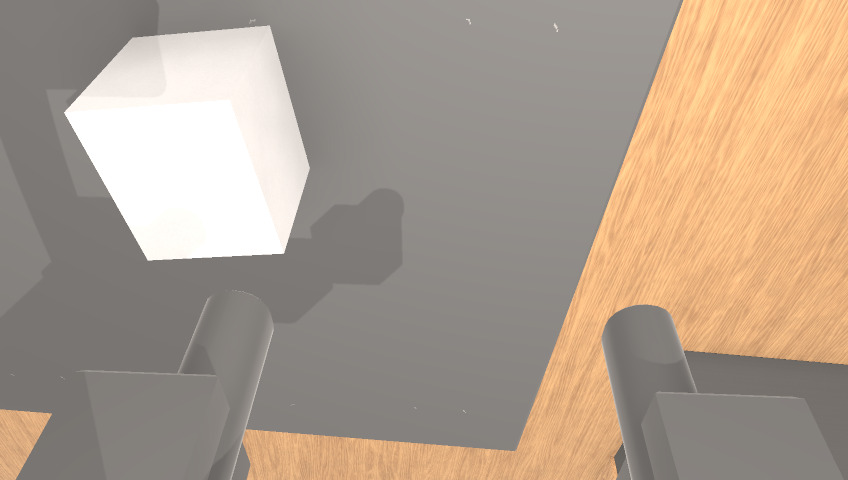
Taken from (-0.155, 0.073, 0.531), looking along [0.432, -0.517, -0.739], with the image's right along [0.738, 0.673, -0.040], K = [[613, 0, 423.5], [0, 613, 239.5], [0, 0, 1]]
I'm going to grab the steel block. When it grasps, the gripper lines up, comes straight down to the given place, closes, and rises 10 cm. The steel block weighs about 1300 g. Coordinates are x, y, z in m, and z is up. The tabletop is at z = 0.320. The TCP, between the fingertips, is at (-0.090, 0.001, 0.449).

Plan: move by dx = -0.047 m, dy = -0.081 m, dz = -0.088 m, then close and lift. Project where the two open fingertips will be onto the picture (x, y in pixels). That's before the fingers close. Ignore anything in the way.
(87, 167) and (281, 173)

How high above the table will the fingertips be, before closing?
0.041 m

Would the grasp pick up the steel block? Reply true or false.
true

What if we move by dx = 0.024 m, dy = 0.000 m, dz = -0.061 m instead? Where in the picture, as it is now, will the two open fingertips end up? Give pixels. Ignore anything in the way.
(387, 198) and (617, 205)

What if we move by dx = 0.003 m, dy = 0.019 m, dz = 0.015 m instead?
(328, 338) and (718, 352)
